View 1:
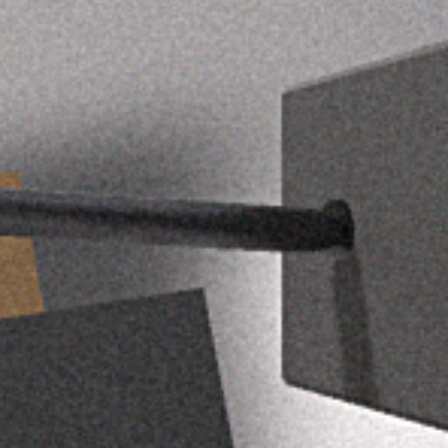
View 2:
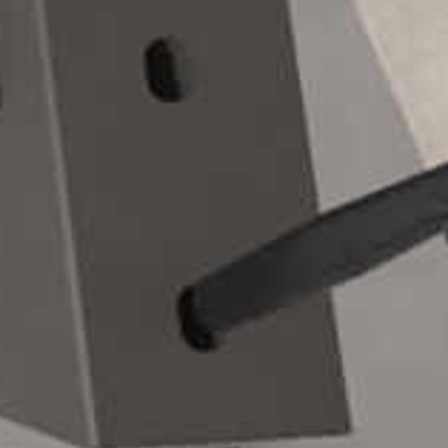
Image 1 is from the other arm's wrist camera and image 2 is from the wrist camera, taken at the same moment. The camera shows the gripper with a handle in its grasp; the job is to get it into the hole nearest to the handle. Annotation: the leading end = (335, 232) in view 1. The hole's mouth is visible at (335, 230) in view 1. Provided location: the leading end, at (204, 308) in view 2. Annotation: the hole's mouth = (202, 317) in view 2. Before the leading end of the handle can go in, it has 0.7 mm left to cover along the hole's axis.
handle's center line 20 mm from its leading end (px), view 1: (175, 222)
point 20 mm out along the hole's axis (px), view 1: (164, 230)
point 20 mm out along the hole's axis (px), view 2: (267, 323)
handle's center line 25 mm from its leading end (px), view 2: (270, 277)
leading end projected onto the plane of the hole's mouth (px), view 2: (202, 308)
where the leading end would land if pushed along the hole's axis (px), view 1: (340, 232)
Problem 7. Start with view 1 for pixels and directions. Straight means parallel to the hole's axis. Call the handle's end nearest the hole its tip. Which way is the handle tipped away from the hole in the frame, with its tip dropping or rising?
dropping
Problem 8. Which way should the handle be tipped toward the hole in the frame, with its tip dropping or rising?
rising
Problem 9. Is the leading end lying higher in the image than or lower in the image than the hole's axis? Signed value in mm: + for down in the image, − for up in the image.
+0.3
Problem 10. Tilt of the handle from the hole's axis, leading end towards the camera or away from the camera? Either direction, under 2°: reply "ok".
away
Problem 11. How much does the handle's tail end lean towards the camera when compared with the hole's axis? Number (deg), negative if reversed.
+11
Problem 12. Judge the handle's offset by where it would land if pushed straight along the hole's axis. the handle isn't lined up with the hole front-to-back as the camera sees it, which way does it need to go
back, away from the camera
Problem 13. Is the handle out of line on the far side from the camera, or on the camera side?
On the camera side, 1.4 mm.
